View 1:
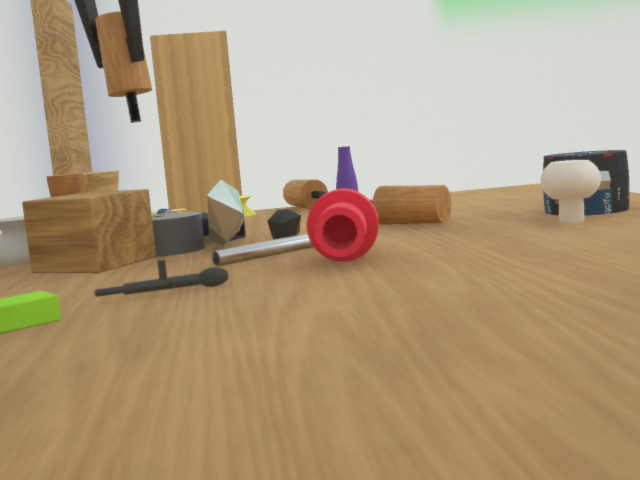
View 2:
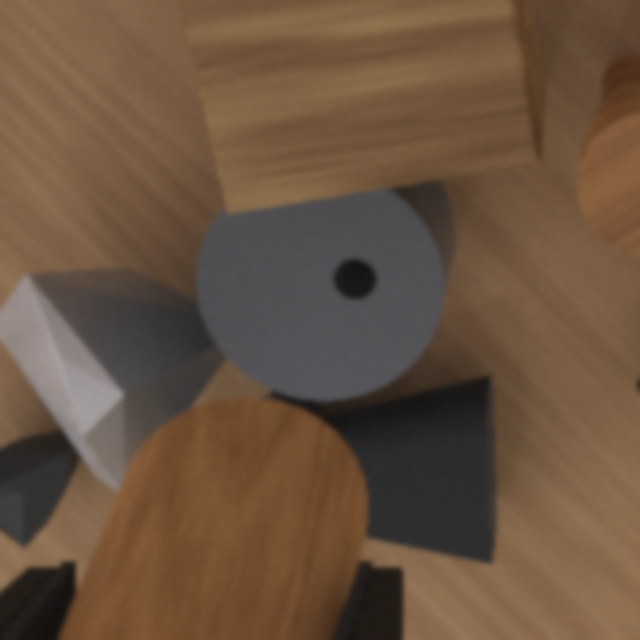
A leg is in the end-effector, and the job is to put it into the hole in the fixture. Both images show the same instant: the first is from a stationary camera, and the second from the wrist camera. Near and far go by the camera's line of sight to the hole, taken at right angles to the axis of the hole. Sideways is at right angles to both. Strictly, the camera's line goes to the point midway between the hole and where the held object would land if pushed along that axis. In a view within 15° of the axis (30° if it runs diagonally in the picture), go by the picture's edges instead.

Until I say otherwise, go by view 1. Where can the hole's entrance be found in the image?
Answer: (158,216)

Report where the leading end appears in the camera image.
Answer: (136,121)

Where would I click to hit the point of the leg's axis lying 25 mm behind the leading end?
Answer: (129,85)

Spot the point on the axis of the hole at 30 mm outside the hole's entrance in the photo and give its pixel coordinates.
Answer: (153,174)

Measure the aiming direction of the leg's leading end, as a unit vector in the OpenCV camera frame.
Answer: [0.17, 0.98, 0.08]

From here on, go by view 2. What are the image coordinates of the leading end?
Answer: (268,420)

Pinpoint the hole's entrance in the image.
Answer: (355,279)

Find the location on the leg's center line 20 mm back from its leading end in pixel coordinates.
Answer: (244,509)

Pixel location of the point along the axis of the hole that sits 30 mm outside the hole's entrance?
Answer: (323,355)

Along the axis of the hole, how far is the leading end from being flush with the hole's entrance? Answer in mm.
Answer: 68 mm

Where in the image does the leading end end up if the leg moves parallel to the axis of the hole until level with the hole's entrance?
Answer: (354,230)

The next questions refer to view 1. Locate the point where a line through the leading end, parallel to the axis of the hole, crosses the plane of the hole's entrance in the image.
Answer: (147,218)

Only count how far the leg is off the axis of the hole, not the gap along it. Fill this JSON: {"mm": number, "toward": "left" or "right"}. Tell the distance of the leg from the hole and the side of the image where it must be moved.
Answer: {"mm": 8, "toward": "right"}

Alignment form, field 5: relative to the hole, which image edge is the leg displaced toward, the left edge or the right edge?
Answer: Left edge

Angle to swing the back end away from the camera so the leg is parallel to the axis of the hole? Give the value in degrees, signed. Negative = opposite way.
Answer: -4.3

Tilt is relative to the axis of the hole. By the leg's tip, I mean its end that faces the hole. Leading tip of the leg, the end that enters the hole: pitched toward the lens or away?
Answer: Toward the lens

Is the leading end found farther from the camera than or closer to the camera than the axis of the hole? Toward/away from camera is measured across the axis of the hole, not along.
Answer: Closer

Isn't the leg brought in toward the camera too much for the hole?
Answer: Yes

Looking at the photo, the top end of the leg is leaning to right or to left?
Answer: left
